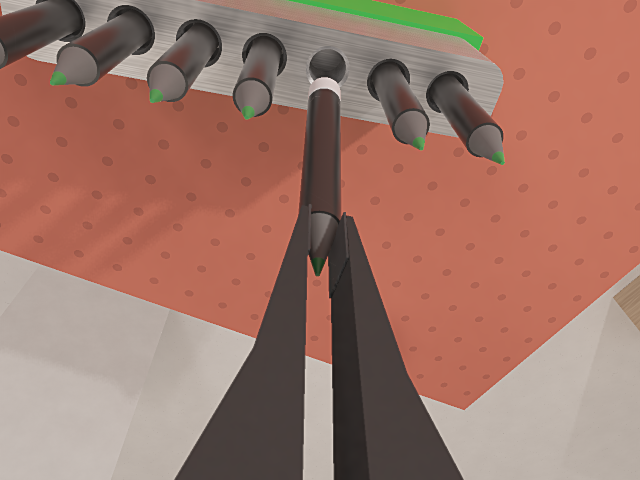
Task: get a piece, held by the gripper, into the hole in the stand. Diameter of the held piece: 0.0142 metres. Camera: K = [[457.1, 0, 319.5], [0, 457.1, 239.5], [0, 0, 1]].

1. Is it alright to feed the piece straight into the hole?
No. Tilt the piece's tail end 4° right and 11° towards the camera, pivoting on its leading end. Move the piece 2.6 mm right and 5.3 mm towards the camera. Then guide it straight in.
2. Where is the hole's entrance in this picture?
(327, 69)
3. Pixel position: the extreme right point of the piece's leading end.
(338, 89)
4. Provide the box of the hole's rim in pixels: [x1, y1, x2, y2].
[309, 49, 346, 87]
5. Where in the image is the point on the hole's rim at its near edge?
(325, 49)
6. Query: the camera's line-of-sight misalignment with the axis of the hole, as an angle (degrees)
15°
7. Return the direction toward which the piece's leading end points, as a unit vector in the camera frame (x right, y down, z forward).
[0.03, -0.73, 0.69]
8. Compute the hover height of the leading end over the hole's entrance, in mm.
14.6 mm
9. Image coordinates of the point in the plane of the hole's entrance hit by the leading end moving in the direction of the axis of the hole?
(323, 81)
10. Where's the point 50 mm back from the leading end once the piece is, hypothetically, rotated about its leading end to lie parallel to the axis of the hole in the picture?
(329, 135)
